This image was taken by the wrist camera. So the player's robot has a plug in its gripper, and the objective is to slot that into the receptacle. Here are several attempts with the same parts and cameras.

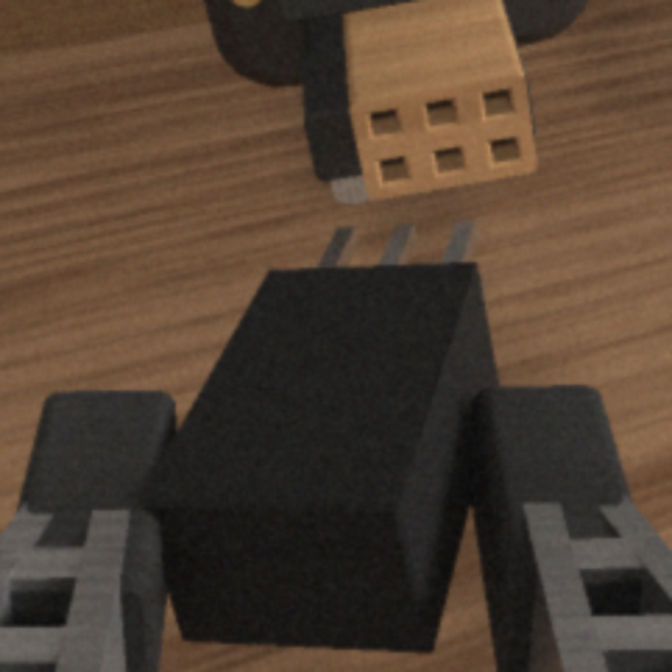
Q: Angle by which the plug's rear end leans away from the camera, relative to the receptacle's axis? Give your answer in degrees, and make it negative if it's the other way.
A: -7
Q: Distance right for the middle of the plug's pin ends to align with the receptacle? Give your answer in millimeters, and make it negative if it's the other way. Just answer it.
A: 4.4
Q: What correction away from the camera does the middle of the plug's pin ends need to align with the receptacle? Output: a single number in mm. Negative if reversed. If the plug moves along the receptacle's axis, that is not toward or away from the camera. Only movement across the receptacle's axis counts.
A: -2.8
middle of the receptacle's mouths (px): [445, 138]
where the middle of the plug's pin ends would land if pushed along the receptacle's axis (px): [400, 172]
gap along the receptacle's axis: 12.9 mm

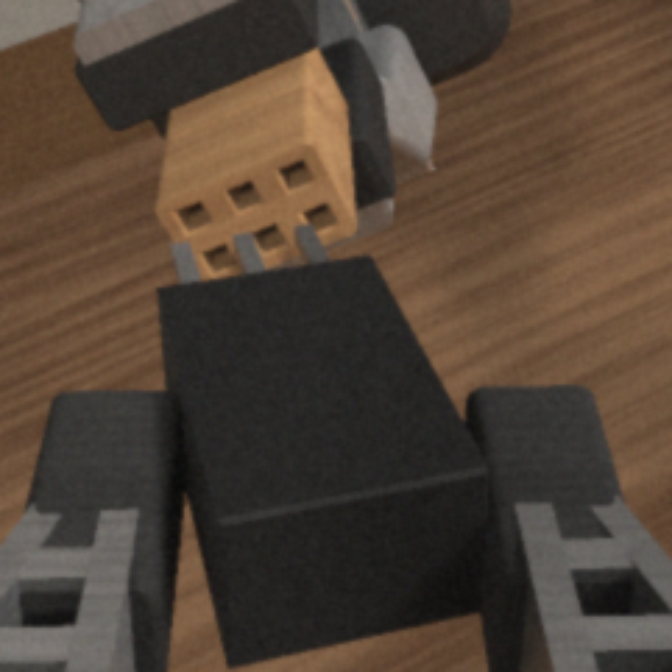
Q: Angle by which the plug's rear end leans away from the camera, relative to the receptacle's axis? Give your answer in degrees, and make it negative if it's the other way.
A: -6
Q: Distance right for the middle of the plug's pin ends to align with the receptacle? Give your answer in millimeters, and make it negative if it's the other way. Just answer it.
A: 1.0
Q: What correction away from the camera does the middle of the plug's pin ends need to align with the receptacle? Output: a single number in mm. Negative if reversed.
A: 2.4
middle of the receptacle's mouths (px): [256, 219]
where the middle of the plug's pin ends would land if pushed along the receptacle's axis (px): [246, 197]
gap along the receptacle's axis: 10.9 mm

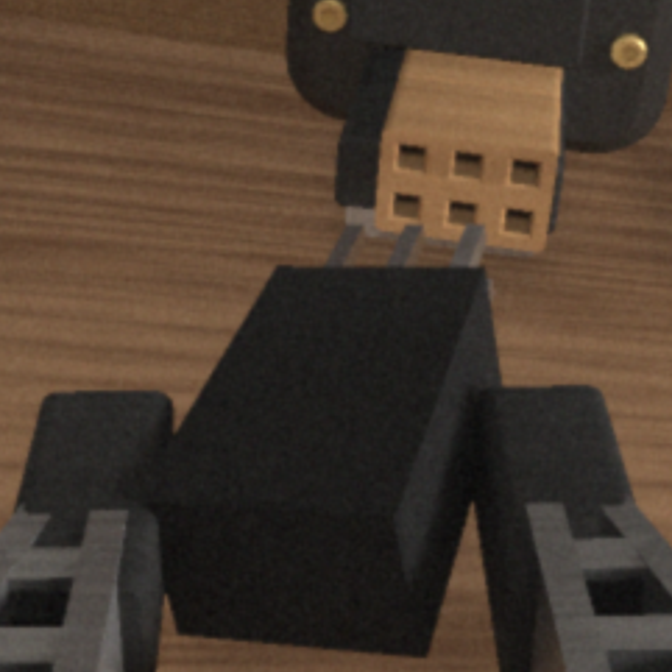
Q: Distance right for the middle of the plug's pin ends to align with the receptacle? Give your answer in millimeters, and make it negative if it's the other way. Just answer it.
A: 2.7
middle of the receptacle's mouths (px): [464, 191]
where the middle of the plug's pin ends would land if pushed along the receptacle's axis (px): [434, 187]
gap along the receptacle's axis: 11.8 mm

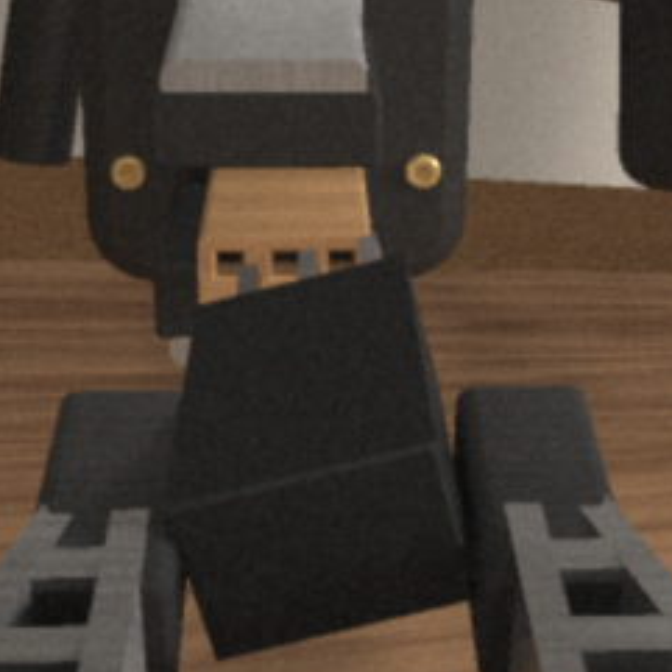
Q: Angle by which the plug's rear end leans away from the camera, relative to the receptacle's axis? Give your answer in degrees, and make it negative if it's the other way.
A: 0
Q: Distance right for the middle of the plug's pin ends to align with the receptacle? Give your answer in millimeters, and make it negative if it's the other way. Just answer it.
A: -2.8
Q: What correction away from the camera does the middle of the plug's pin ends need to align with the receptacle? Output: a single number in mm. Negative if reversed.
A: 5.0
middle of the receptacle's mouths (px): [285, 290]
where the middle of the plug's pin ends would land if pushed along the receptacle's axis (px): [316, 239]
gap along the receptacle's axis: 9.3 mm

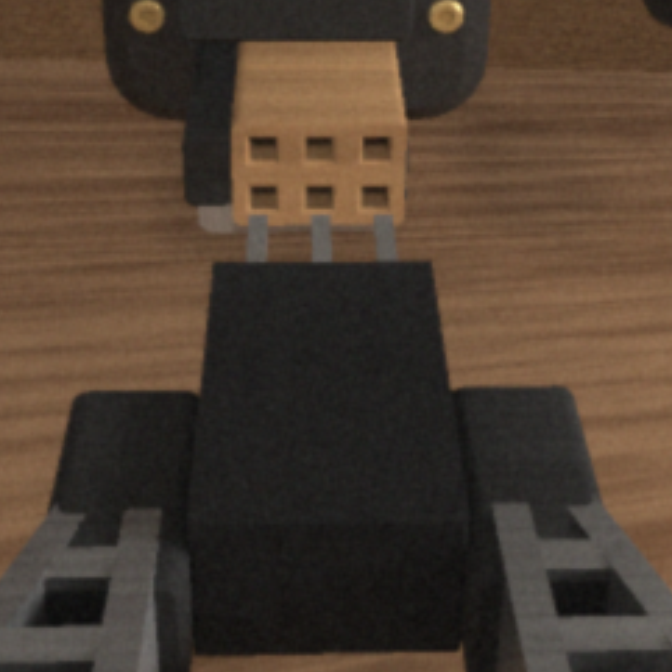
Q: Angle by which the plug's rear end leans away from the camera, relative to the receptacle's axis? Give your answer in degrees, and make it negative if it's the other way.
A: 0
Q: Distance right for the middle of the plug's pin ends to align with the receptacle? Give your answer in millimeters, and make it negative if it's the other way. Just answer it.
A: 0.0
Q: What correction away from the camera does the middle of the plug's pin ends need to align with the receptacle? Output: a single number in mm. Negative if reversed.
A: 0.0
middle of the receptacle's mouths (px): [319, 175]
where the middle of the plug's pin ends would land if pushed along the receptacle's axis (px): [319, 175]
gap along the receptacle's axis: 11.9 mm

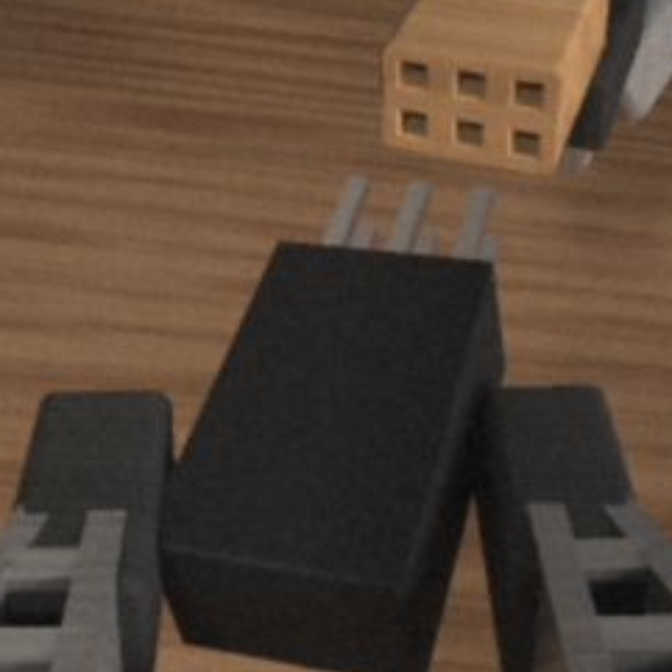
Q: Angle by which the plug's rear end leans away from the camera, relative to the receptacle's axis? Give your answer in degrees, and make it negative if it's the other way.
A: 5
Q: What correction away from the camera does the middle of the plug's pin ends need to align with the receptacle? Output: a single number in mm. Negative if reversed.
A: -1.7
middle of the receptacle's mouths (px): [468, 111]
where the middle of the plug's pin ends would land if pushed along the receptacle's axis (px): [467, 128]
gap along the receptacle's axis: 12.6 mm

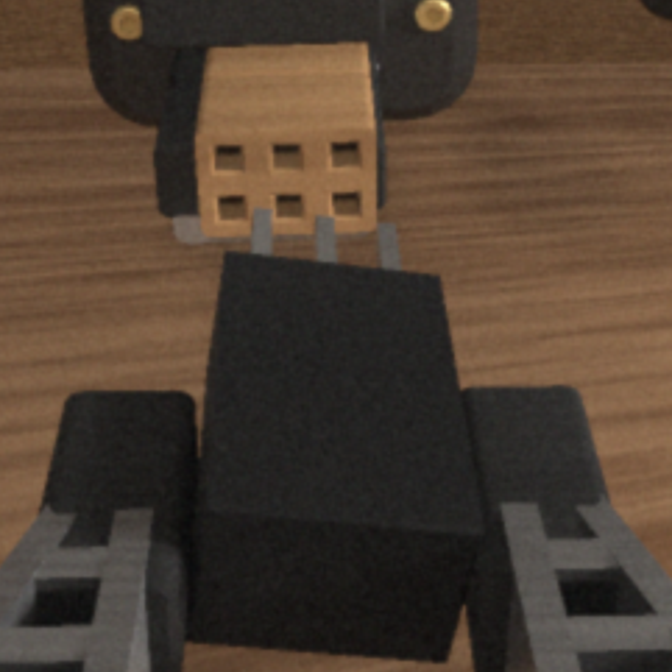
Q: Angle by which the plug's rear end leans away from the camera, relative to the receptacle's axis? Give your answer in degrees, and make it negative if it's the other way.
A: 0
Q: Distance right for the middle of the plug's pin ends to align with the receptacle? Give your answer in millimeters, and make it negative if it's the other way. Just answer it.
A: -2.7
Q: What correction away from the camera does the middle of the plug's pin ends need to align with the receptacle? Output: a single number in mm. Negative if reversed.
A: -1.2
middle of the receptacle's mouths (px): [287, 183]
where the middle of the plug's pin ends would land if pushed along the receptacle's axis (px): [317, 194]
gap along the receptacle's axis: 8.7 mm
